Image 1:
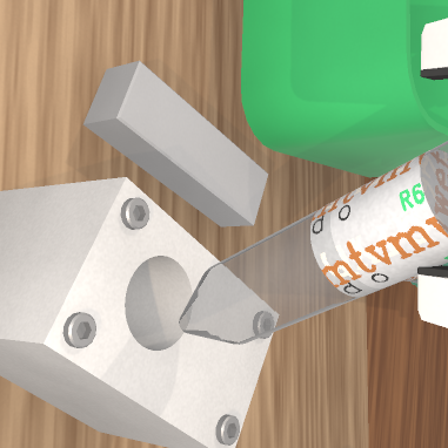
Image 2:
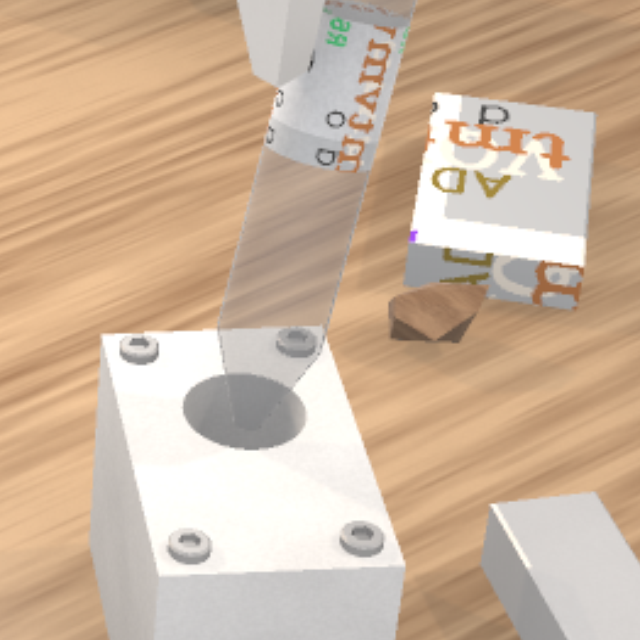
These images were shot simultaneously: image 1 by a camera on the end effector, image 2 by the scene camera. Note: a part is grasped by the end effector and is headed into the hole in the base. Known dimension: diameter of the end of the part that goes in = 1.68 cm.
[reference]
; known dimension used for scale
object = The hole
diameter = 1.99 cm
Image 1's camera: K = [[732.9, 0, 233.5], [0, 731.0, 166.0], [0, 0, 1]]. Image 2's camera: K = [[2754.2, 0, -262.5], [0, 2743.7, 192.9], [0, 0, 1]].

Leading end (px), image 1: (186, 323)
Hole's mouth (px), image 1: (160, 302)
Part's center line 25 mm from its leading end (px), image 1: (263, 288)
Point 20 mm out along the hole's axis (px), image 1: (232, 306)
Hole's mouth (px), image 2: (244, 410)
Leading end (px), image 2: (246, 425)
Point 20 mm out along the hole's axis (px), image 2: (254, 312)
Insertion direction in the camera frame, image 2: [0.03, 0.83, 0.56]
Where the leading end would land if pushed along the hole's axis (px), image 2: (244, 438)
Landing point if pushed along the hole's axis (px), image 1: (177, 323)

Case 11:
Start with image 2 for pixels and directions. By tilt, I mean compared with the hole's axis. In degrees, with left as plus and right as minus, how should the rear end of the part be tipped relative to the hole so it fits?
+8.4°

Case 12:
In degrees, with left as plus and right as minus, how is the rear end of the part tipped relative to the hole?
-8.4°

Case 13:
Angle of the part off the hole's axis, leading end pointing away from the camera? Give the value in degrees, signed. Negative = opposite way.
-18.8

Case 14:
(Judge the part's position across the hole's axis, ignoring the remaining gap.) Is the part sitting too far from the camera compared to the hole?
No

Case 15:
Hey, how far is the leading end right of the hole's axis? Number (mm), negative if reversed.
+0.5

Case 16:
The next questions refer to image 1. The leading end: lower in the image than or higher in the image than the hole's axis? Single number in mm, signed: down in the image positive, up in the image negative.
+4.1

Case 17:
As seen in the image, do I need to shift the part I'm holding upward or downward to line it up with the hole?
upward
